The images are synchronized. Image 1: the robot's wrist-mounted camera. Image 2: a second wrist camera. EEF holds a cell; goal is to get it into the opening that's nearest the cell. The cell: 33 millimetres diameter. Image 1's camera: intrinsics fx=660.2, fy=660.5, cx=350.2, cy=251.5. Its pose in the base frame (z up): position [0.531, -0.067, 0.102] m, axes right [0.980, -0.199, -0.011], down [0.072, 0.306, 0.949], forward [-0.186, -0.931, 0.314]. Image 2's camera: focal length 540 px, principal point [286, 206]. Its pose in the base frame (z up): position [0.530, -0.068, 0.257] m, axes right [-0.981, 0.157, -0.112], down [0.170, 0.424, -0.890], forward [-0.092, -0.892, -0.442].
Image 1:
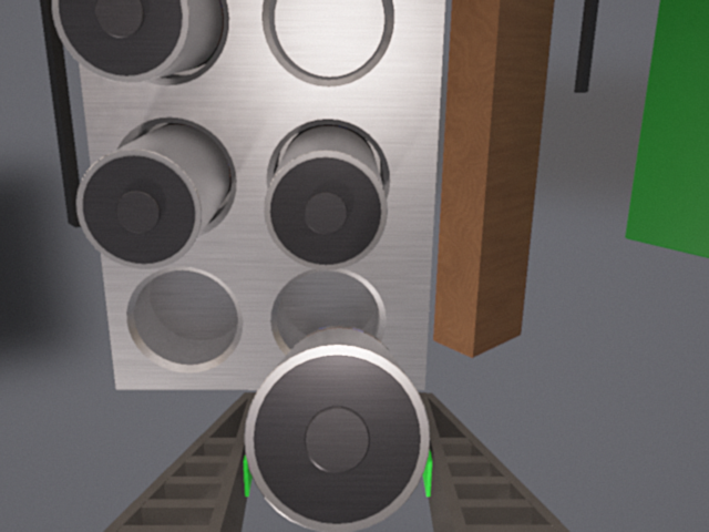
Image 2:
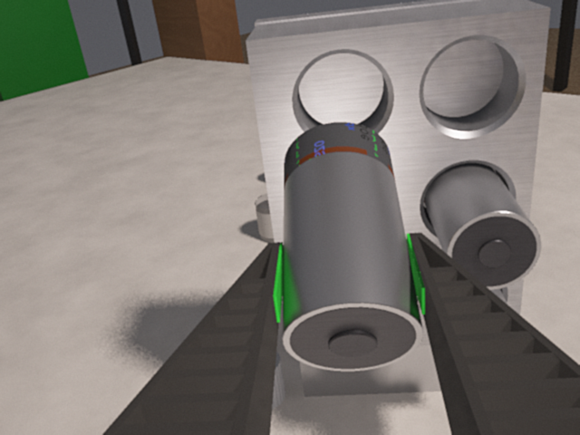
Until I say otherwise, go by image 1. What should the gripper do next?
Tilt the cell's tail end 21° away from the camera, pivoting on its leading end. Shift the cell 4 mm left and 5 mm away from the camera. Then slide it straight in.
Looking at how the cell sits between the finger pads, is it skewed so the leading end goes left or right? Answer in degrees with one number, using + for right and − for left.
1
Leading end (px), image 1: [339, 386]
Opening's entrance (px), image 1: [328, 321]
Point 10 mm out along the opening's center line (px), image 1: [327, 334]
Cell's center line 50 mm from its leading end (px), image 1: [337, 425]
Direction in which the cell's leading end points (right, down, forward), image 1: [-0.01, 0.05, 1.00]
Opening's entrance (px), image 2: [342, 101]
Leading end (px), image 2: [336, 162]
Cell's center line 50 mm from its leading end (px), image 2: [348, 300]
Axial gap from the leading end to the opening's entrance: 52 mm
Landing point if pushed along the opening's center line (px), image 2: [333, 113]
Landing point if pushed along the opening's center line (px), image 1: [340, 309]
